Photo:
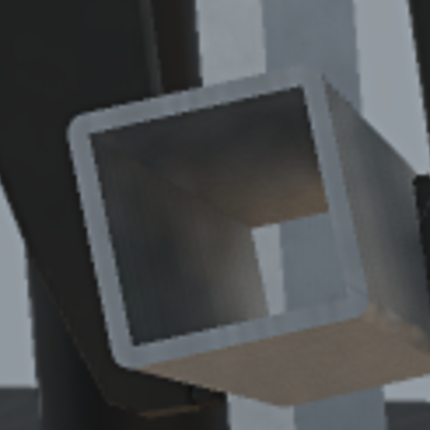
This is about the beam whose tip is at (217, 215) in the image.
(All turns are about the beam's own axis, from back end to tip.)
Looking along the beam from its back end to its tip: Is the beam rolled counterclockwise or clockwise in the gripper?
clockwise

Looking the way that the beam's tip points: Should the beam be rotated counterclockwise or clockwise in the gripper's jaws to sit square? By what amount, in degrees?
counterclockwise, 4°

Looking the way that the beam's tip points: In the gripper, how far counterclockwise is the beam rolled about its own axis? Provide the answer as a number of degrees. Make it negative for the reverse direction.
-4

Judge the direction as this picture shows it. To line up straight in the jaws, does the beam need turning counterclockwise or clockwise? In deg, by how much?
clockwise, 4°
